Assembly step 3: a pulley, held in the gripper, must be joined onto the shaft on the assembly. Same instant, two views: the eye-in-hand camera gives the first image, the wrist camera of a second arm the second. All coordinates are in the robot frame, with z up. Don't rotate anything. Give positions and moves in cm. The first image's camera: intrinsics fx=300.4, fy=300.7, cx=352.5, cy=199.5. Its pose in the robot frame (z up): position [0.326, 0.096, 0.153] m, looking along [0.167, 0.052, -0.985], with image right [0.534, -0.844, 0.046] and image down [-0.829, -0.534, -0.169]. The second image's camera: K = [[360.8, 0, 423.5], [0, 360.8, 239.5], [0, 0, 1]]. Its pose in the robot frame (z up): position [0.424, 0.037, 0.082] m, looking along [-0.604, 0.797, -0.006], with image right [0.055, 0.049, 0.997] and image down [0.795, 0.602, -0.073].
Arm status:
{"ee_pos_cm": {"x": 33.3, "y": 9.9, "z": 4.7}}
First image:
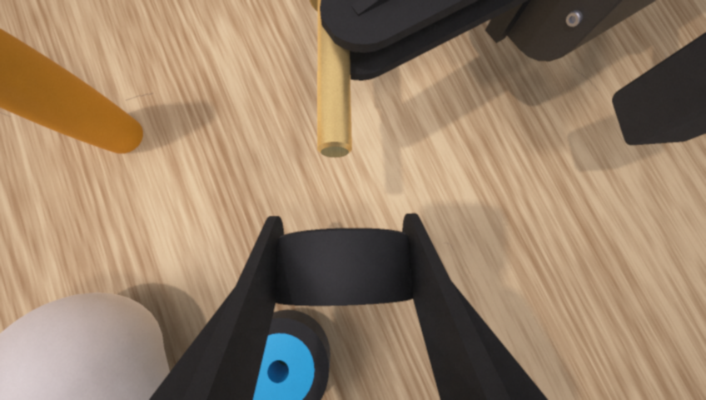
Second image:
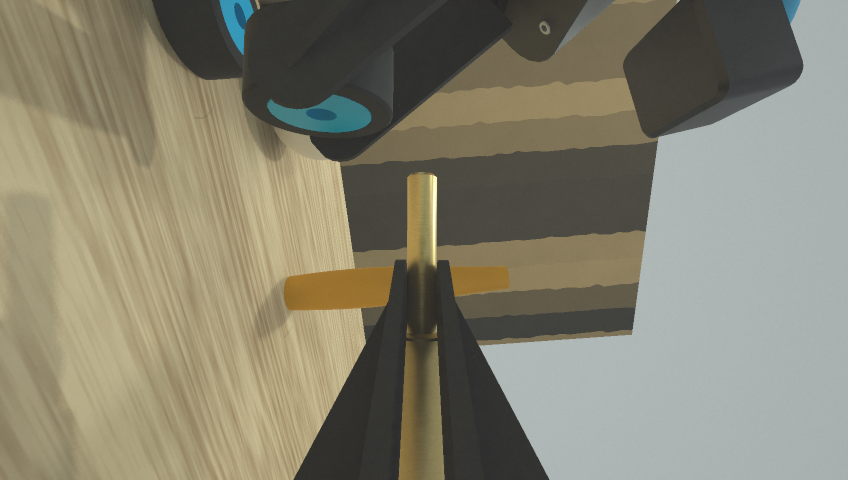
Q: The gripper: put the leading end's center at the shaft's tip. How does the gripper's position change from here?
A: {"x": 1.5, "y": 1.3, "z": 2.8}
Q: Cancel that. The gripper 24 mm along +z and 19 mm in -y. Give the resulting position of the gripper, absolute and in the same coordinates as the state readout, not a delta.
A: {"x": 33.3, "y": 8.0, "z": 7.1}
